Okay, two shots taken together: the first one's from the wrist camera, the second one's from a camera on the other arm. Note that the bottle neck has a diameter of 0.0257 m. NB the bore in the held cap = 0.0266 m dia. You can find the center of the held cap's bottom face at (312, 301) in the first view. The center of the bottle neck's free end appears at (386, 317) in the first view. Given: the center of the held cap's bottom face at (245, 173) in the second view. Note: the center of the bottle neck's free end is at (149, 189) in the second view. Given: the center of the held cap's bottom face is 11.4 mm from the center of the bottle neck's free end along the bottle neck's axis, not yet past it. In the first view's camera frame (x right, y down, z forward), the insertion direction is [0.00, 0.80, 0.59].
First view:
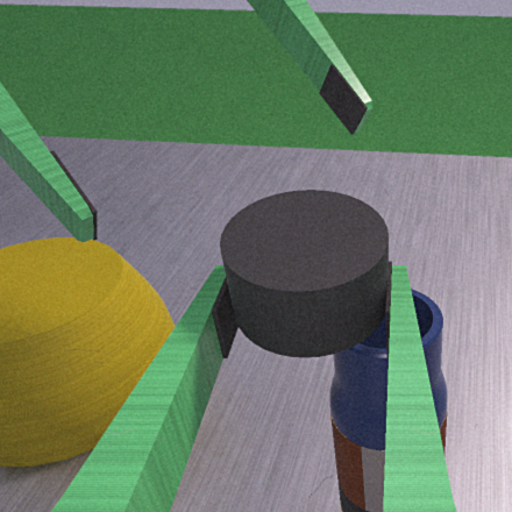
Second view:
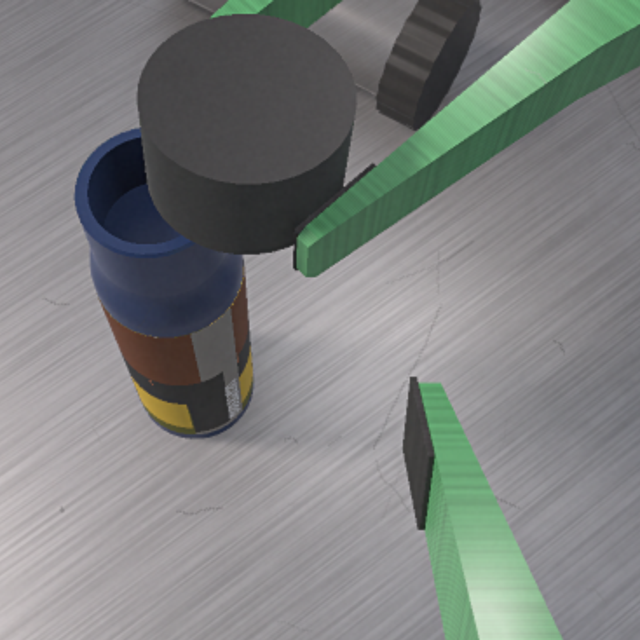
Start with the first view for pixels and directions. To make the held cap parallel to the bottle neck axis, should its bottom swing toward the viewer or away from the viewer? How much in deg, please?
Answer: 6° toward
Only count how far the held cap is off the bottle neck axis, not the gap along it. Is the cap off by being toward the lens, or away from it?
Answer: Toward the lens, 7.3 mm.
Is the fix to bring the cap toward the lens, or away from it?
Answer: Away from the lens, 7.3 mm.
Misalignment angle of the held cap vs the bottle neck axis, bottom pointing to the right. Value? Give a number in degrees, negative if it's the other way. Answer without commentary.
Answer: -1
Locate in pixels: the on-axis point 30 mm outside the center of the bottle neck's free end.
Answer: (383, 199)
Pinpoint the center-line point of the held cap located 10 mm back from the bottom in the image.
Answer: (308, 264)
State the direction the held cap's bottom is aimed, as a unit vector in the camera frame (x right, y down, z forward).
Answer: [-0.04, 0.74, 0.67]
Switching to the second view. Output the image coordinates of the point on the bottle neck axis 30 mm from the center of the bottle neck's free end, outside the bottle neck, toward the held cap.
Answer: (121, 70)
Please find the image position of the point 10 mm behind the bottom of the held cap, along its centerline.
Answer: (246, 128)
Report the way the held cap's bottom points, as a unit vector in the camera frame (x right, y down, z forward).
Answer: [-0.03, 0.41, 0.91]
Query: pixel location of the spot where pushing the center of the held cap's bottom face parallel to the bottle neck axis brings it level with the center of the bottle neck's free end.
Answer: (248, 211)
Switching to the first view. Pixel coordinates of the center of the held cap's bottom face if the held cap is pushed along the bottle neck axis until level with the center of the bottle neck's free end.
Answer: (316, 344)
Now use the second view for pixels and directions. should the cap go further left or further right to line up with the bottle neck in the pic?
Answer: further left
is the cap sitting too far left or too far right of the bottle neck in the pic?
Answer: too far right
